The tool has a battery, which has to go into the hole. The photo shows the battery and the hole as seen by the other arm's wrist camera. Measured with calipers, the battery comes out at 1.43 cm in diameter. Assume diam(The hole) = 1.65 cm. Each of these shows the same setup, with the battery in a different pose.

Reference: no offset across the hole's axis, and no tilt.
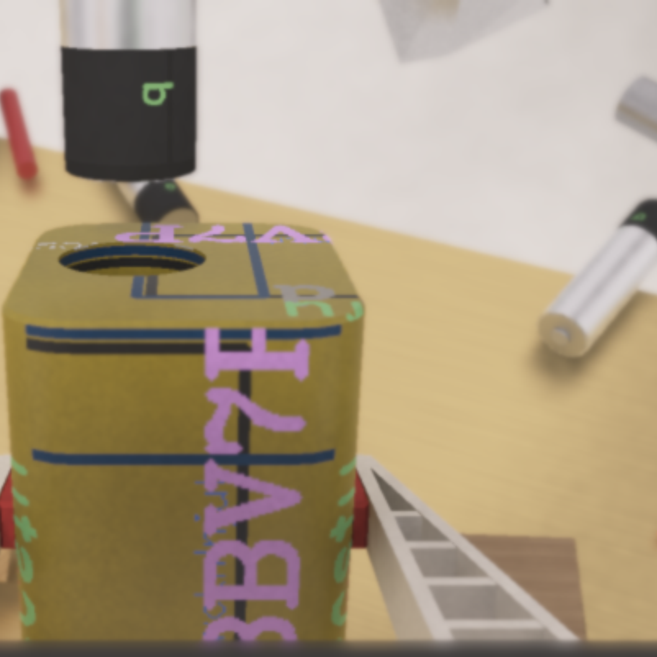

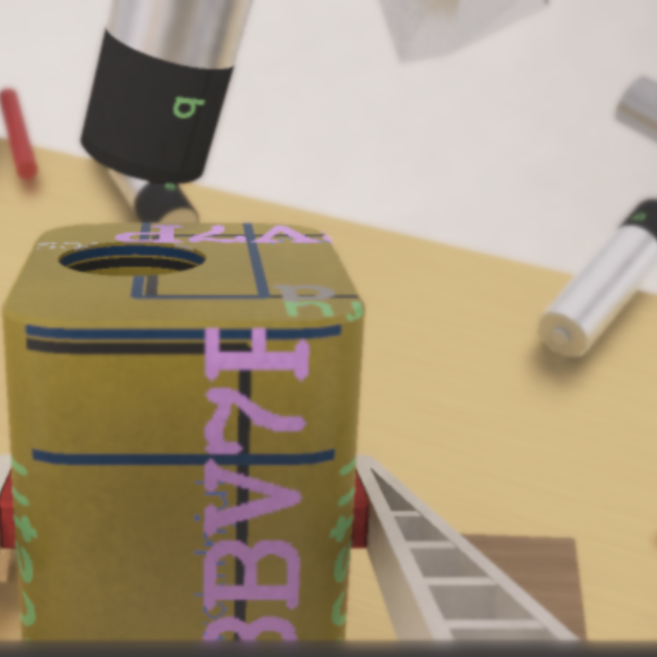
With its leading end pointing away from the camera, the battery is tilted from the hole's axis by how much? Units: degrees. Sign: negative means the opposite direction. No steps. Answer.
+12.4
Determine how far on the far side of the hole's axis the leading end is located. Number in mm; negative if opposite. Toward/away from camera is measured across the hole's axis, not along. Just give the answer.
+4.2
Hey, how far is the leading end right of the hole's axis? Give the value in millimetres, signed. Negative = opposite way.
+1.2
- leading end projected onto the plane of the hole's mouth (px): (142, 249)
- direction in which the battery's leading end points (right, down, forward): [-0.26, 0.80, 0.54]

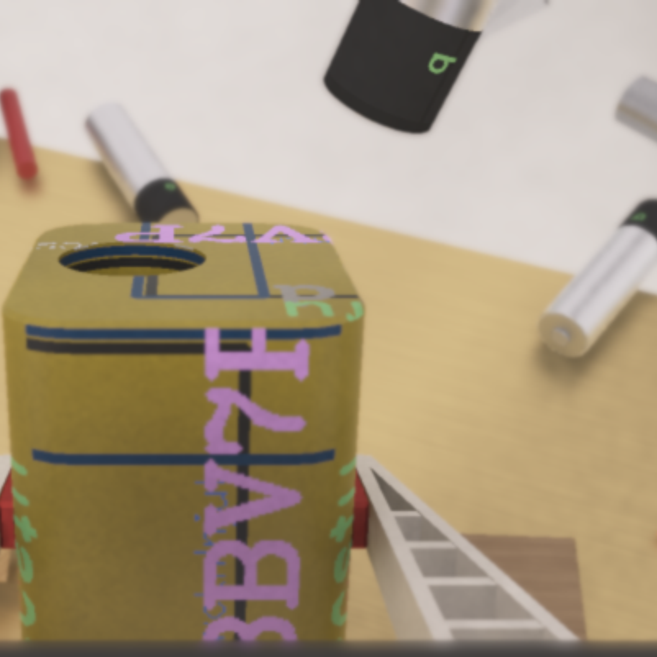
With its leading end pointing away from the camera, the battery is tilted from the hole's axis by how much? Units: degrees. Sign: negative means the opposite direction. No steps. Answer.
+13.1
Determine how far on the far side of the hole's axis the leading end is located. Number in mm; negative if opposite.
+18.2
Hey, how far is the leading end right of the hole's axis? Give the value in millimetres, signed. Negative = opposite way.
+27.6
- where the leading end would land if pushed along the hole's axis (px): (368, 226)
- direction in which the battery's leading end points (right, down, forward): [-0.36, 0.75, 0.56]

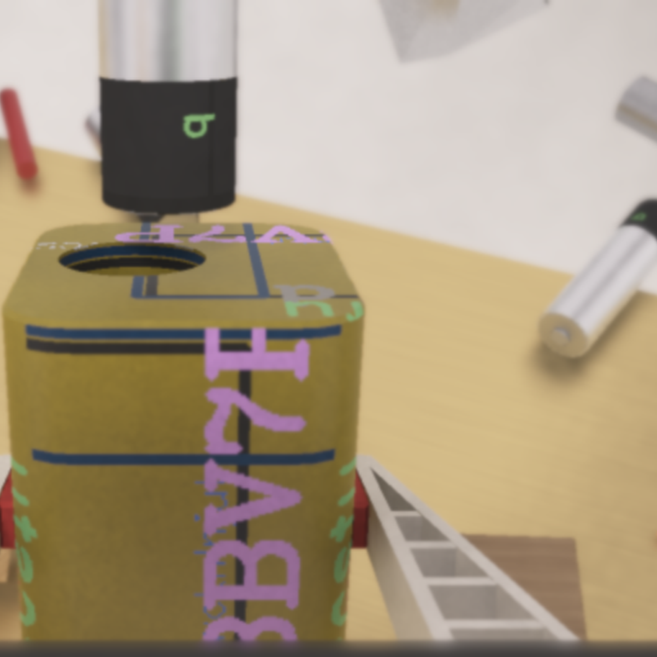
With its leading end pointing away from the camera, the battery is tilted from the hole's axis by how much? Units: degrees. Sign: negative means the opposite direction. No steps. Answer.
0.0
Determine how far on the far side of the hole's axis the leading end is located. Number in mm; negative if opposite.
-3.4
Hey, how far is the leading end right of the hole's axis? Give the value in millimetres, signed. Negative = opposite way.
+4.1
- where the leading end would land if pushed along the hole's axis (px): (169, 265)
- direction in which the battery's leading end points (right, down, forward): [0.00, 0.93, 0.38]
